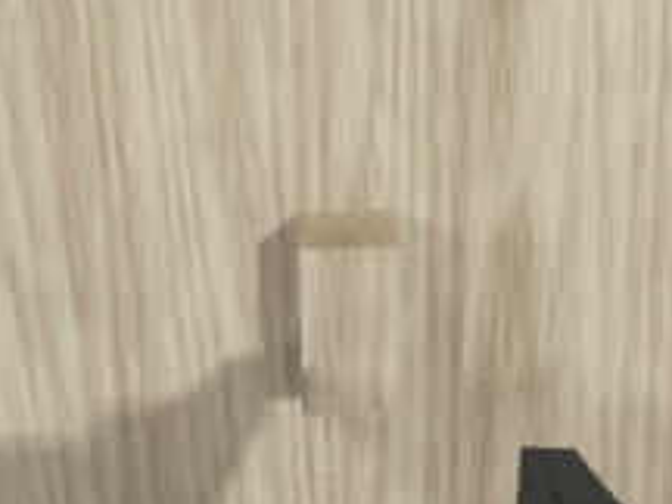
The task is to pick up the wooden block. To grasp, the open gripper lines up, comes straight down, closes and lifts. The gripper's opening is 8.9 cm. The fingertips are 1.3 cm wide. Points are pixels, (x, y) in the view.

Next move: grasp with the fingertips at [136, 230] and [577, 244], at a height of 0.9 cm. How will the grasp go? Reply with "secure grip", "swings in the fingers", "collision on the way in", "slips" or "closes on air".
secure grip
